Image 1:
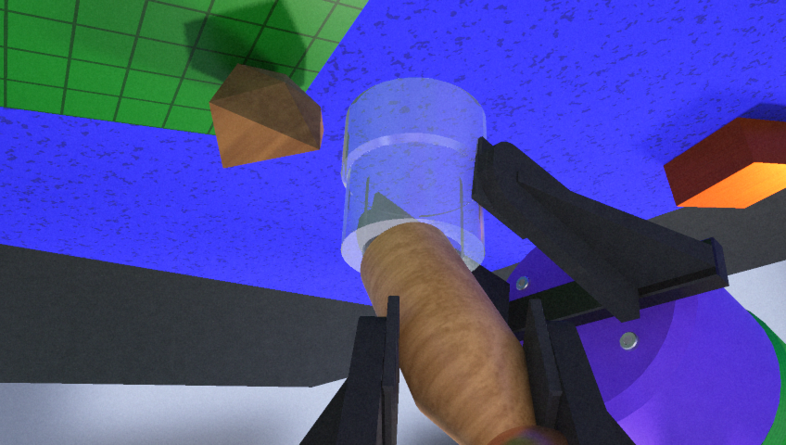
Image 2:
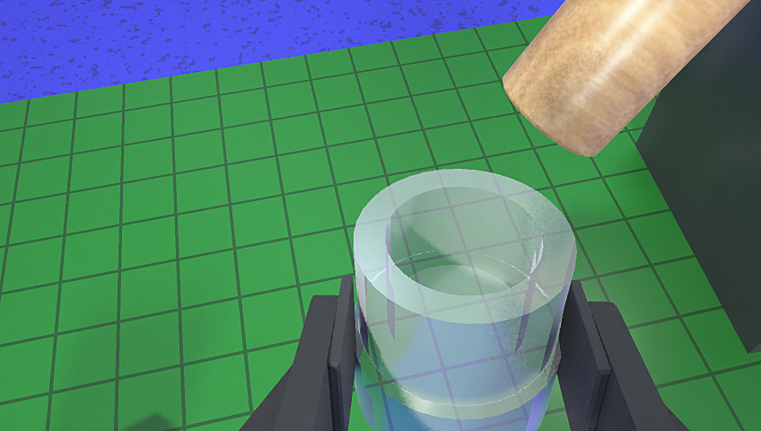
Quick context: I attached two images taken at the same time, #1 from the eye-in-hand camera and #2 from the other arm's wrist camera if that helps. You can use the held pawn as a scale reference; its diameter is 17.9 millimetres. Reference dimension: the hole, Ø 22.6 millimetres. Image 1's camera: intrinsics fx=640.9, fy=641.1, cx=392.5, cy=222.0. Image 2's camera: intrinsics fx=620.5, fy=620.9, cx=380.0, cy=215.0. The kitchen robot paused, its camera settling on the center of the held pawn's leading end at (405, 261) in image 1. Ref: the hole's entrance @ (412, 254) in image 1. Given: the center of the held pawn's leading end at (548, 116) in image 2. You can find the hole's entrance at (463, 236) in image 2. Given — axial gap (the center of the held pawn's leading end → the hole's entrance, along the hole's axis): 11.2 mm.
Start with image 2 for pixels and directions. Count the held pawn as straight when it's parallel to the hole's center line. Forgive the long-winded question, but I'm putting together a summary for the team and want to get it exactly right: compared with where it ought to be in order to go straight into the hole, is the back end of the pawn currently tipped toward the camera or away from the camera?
Away

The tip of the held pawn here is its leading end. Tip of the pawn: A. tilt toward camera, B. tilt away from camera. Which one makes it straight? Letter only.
B

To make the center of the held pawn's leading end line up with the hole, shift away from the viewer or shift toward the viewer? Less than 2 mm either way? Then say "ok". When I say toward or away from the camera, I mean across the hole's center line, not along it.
toward

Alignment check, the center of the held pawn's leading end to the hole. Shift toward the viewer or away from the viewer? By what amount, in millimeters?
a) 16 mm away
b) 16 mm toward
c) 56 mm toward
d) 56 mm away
b

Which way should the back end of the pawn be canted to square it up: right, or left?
It should be canted left.
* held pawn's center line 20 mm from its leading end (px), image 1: (443, 330)
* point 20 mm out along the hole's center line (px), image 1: (410, 341)
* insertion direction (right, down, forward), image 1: [0.03, -0.87, 0.49]
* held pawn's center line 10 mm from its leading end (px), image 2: (596, 63)
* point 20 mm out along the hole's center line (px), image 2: (473, 118)
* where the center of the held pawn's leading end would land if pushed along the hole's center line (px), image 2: (537, 176)
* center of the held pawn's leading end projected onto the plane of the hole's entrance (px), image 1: (407, 210)

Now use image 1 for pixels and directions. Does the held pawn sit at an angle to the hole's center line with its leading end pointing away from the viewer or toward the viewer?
away

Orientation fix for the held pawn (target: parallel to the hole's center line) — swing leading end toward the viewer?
yes

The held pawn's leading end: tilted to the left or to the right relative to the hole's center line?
left

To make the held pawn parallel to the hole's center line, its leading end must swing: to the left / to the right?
right
